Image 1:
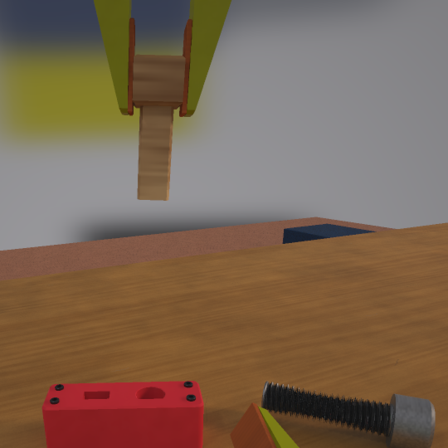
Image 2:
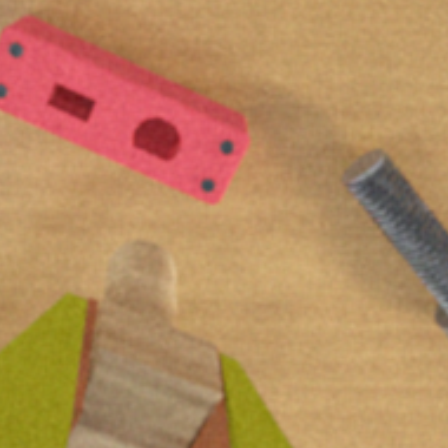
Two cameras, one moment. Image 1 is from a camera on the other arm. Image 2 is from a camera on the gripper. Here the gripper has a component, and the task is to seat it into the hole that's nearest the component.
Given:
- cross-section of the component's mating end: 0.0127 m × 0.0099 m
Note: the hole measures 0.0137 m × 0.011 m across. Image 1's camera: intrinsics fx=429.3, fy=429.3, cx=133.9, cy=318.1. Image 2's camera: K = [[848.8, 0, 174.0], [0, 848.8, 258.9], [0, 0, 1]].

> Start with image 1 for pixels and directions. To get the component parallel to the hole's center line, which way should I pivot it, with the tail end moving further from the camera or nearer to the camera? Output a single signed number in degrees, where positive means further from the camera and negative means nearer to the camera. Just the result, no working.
0
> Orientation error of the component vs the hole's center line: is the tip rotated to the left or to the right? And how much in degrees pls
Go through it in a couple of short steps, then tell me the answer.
Tip at (153, 199)
30 mm back along its center line: (156, 116)
If it were straight, that would be at (151, 116)
The difference has a component of 5.0 px to the right
At about 2.67 px/mm, that's 5.0 / 2.67 = 1.9 mm
Its tail end leans asin(1.9 / 30) = 4° that way, so its tip points to the left
Answer: 4° left
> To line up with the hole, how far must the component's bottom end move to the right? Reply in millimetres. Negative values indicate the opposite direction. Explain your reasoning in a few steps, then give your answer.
Tip at (153, 199), hole at (150, 393)
Gap along the axis ≈ 89.2 mm
Pushed straight in, it lands at (156, 393)
Its miss has a component of 6.2 px to the right
Scale that way ≈ 2.11 px/mm
Offset = 6.2 / 2.11 = 2.9 mm
Answer: -2.9
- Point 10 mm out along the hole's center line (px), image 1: (150, 375)
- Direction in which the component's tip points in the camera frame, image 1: [-0.03, 0.93, 0.36]
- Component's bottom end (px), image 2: (141, 271)
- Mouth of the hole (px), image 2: (156, 141)
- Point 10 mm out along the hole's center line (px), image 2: (153, 150)
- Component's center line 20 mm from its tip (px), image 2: (138, 323)
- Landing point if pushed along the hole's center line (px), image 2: (165, 145)
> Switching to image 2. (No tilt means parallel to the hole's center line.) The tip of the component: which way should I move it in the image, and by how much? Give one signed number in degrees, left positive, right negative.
-3°
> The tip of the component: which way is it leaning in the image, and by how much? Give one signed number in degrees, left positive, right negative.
3°
